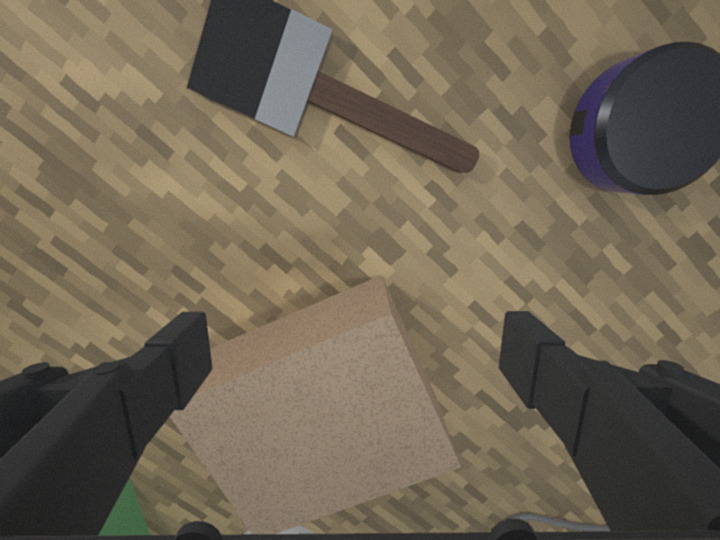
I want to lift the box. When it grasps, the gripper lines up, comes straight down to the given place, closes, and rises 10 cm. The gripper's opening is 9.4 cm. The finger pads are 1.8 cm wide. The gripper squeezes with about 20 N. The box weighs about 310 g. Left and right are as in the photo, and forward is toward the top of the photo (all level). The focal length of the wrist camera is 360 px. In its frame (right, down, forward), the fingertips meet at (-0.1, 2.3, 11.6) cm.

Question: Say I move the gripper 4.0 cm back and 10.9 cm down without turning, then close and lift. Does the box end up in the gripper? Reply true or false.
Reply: false

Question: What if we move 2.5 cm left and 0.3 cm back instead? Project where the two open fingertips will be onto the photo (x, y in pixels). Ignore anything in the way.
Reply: (132, 351) and (422, 350)

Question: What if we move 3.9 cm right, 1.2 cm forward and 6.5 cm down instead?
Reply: (338, 256) and (530, 256)
